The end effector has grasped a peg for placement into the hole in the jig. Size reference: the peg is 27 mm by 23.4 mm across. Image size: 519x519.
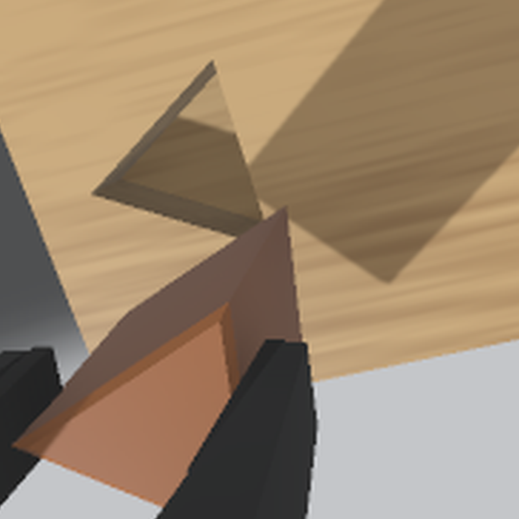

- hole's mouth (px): [192, 169]
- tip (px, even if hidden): [242, 303]
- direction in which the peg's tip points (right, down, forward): [-0.04, -0.35, 0.94]
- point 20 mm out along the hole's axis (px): [140, 199]
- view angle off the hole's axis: 22°
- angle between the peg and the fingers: 7°
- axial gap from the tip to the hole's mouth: 13.2 mm
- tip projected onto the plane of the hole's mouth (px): [267, 275]
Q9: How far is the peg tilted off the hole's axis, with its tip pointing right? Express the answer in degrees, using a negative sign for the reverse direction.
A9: -7
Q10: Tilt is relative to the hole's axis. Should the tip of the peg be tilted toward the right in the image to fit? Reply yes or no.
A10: yes
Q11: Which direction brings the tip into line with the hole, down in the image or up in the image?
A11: up
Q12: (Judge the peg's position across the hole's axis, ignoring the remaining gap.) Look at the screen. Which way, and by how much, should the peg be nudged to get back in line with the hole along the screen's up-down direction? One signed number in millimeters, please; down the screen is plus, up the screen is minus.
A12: -15.8 mm
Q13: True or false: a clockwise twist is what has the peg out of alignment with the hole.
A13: True
